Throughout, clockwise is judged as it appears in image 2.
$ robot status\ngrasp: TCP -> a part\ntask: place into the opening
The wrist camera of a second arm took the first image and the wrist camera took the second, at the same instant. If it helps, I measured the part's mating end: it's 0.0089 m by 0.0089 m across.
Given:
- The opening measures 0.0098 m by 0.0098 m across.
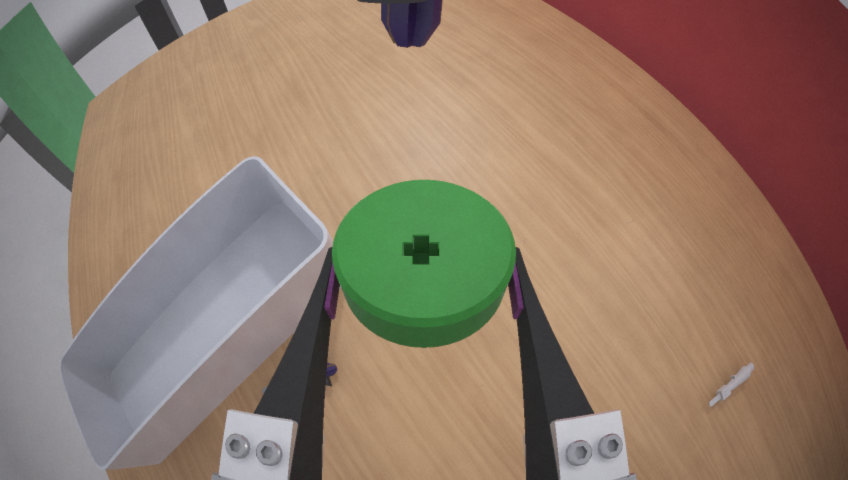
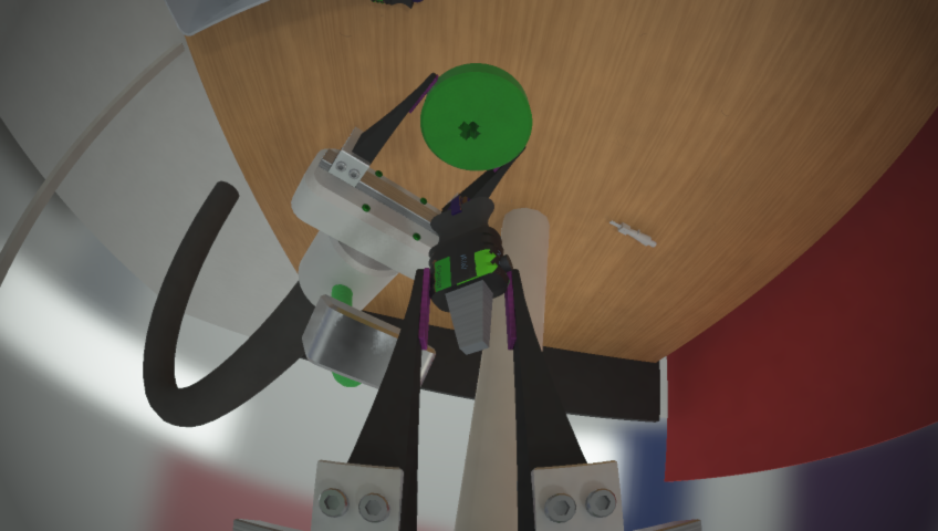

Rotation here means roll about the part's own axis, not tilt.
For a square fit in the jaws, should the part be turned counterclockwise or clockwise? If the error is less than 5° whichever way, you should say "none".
Clockwise
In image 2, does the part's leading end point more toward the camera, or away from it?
Away
